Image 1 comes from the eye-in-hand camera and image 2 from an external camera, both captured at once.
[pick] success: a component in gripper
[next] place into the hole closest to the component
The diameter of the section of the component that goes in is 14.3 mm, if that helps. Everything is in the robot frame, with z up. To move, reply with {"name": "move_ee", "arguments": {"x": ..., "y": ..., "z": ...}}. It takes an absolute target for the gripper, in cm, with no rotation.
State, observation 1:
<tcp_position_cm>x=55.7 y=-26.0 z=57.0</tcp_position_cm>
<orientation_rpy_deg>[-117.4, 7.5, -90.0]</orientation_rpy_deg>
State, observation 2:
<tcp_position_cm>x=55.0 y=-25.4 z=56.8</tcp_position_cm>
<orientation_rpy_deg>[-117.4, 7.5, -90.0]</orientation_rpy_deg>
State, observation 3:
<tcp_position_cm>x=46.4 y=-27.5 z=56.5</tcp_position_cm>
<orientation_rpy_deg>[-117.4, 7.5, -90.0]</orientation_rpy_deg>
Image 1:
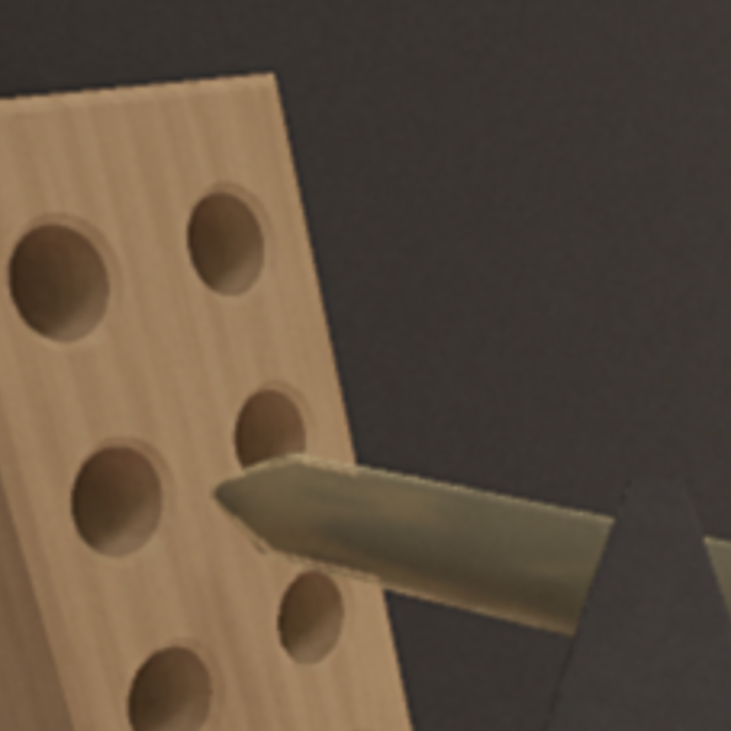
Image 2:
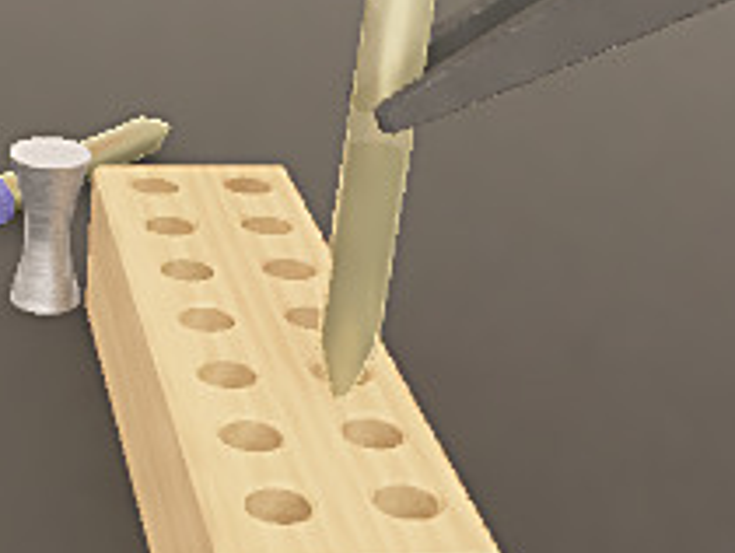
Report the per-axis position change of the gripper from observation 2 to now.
x=-8.6 y=-2.1 z=-0.3
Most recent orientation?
[-117.4, 7.5, -90.0]
